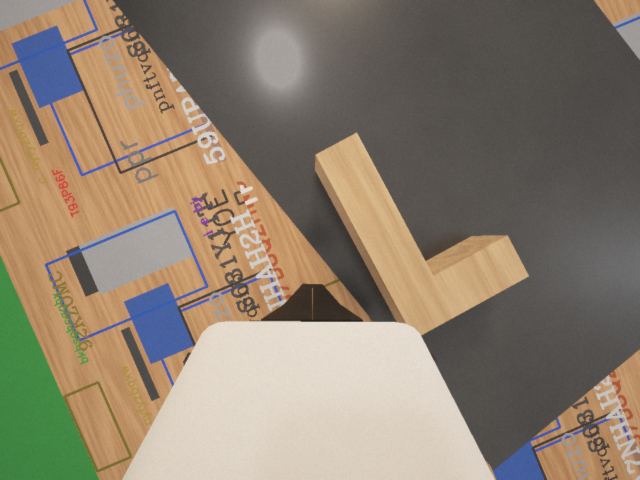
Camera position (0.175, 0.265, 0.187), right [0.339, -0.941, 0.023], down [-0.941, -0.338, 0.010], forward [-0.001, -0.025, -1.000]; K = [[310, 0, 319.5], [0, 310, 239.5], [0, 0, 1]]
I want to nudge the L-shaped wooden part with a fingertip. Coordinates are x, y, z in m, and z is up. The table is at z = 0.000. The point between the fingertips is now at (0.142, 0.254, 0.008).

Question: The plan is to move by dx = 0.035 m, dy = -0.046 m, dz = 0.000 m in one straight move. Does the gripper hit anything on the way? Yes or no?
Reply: Yes

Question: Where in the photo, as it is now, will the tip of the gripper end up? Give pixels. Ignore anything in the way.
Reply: (407, 265)

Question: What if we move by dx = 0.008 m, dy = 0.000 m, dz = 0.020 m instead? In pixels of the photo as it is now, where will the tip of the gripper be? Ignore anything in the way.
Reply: (317, 289)

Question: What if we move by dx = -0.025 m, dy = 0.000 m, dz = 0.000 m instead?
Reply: (297, 337)

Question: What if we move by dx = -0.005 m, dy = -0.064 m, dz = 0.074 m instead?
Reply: (482, 413)
